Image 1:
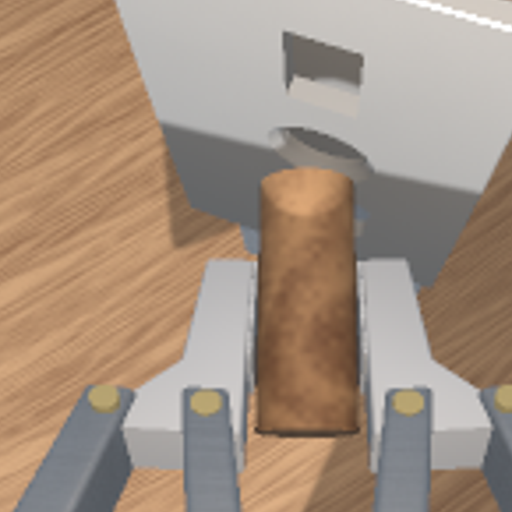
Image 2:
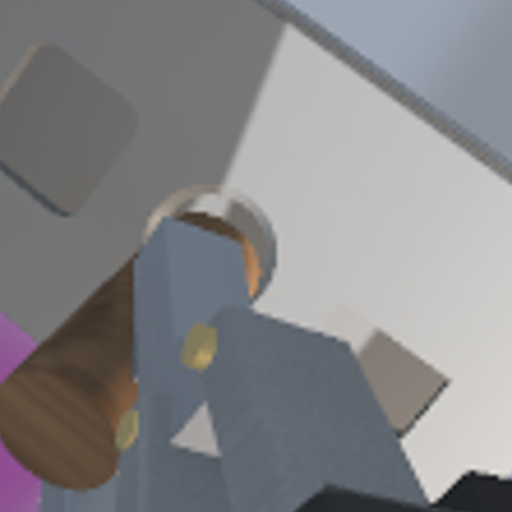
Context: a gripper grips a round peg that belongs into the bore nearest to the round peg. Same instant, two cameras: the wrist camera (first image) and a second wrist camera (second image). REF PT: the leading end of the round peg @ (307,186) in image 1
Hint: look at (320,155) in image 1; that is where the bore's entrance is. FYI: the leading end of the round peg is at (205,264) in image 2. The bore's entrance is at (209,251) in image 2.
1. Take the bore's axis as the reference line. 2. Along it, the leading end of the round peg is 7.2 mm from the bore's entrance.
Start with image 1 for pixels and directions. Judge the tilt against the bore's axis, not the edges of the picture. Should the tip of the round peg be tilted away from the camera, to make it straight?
No
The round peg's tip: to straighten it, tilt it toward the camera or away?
Toward, by 4.0°.
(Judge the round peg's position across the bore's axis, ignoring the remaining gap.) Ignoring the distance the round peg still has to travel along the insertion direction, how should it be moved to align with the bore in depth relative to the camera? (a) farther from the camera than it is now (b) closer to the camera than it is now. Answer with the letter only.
a
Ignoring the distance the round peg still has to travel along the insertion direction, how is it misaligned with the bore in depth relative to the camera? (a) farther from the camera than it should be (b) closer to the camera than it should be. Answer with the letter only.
b
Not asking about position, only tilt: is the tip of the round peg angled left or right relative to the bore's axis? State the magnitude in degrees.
19.4° left
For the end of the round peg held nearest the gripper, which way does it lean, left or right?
right
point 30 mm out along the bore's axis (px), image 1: (263,299)
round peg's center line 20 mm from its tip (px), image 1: (307,289)
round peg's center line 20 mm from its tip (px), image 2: (148,328)
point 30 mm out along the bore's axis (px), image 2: (159,290)
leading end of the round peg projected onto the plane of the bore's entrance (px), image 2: (215,255)
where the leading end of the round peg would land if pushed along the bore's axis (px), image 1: (320,152)
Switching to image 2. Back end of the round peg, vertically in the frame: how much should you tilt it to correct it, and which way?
16.7°, up
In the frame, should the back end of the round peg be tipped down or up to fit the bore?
up
